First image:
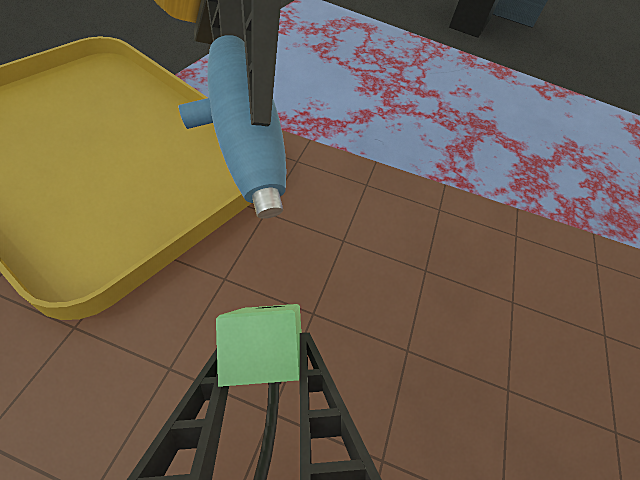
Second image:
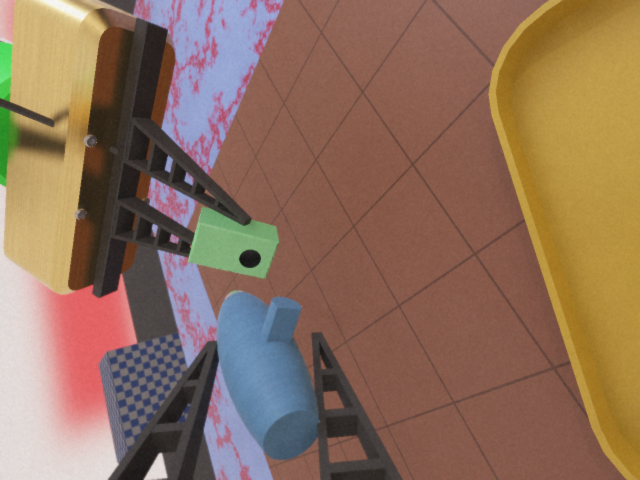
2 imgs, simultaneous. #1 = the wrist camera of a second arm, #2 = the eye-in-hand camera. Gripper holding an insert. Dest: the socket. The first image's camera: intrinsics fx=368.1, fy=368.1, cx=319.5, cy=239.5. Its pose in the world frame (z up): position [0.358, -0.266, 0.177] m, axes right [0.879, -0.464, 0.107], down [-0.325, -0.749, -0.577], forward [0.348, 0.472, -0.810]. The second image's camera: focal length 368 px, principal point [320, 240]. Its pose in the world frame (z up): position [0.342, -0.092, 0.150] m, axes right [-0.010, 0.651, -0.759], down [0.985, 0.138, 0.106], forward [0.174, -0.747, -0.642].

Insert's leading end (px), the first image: [270, 213]
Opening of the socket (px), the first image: [270, 307]
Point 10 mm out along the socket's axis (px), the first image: [268, 273]
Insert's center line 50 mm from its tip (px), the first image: [234, 74]
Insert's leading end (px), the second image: [236, 300]
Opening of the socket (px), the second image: [250, 258]
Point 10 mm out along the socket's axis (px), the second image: [250, 272]
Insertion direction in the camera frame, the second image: [-0.19, -0.46, 0.87]
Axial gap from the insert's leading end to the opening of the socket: 27 mm
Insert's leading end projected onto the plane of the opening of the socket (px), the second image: [236, 259]
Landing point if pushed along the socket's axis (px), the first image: [275, 307]
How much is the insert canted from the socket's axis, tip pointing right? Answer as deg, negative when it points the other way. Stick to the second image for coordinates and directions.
-11
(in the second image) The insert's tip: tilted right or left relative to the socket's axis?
Left
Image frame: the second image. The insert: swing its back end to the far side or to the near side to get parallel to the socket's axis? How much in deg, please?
Far side, 9°
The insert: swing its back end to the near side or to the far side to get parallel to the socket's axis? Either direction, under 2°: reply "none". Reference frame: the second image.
Far side
